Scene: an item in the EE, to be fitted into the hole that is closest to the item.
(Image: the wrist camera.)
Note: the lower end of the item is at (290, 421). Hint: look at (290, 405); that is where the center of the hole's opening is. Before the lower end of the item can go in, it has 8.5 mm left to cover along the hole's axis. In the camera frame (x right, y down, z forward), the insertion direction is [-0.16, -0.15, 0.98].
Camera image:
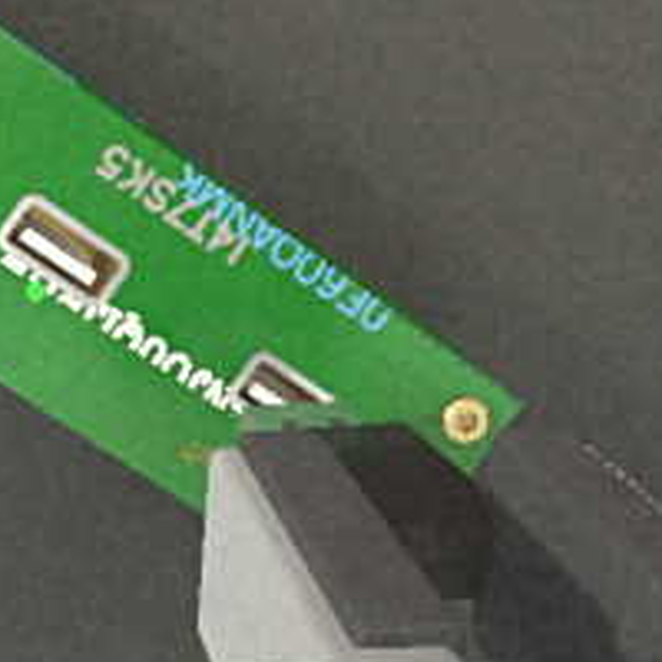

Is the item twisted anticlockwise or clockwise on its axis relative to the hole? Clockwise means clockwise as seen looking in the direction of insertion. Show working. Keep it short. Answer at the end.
Across its tip, its midline runs from (288, 440) to (291, 402)
Matched to the hole, that would run from (278, 438) to (301, 405)
So it's rolled about 33° anticlockwise
Final answer: anticlockwise

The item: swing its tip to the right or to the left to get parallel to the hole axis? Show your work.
Tip at (290, 421)
30 mm back along its center line: (419, 554)
If it were straight, that would be at (381, 550)
The difference has a component of 39.5 px to the right
At about 10.71 px/mm, that's 39.5 / 10.71 = 3.7 mm
Its rear end leans asin(3.7 / 30) = 7° that way, so its tip points to the left
Final answer: right

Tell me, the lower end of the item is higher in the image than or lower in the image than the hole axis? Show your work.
Tip at (290, 421), hole at (290, 405)
Gap along the axis ≈ 8.5 mm
Pushed straight in, it lands at (270, 393)
Its miss has a component of 13.5 px toward the top of the picture
Scale that way ≈ 8.17 px/mm
Offset = 13.5 / 8.17 = 1.7 mm
Final answer: higher

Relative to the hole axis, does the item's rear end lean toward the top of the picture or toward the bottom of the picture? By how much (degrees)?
down, 2°

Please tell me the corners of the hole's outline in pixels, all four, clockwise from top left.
(261, 359), (345, 416), (318, 451), (234, 395)

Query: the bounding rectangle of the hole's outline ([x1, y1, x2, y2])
[234, 359, 345, 451]

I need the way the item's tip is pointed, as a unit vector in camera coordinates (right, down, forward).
[-0.28, -0.17, 0.95]

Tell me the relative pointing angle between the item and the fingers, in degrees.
7°

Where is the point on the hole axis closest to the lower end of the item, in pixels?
(311, 434)
